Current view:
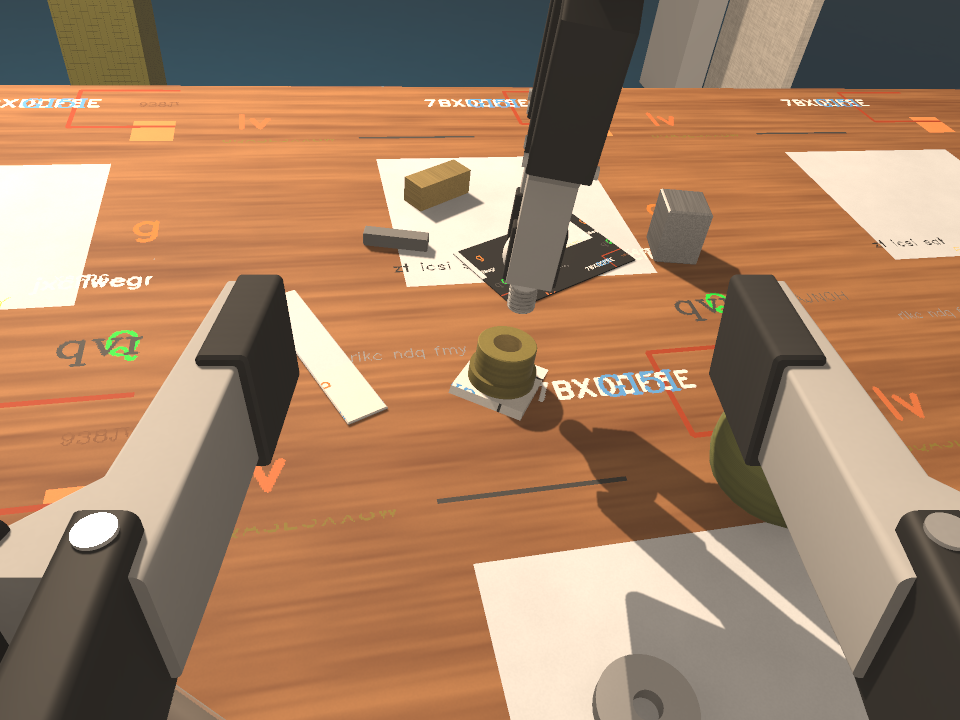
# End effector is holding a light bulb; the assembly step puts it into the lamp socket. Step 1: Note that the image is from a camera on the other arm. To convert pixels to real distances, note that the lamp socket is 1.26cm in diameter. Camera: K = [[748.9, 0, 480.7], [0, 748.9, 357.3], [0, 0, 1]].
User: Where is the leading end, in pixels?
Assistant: (520, 306)
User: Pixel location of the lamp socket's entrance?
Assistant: (507, 343)
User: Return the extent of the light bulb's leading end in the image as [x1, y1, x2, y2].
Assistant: [507, 298, 534, 314]
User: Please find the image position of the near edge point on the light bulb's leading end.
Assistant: (519, 314)
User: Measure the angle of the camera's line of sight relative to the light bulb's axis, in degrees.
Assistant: 54°
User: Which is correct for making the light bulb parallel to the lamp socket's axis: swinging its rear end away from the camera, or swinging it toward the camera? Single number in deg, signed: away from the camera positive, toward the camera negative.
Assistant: 3
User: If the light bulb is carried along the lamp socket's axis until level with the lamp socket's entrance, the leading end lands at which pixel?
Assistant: (513, 340)
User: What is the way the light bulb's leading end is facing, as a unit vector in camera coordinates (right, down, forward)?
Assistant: [-0.09, 0.75, 0.65]
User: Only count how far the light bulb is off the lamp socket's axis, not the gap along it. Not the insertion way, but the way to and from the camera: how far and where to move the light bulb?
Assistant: 3.0 mm closer to the camera
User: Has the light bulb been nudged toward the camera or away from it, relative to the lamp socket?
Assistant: Away from it
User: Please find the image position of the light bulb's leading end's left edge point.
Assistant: (507, 303)
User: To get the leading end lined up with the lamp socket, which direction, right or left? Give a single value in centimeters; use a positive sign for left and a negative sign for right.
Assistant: 0.23
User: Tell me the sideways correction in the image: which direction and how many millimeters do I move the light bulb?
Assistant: Left, 2.3 mm
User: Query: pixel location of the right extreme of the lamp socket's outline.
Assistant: (522, 346)
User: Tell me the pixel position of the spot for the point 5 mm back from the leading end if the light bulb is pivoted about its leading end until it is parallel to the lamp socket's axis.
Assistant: (522, 296)
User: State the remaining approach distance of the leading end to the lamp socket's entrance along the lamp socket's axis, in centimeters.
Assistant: 1.79 cm
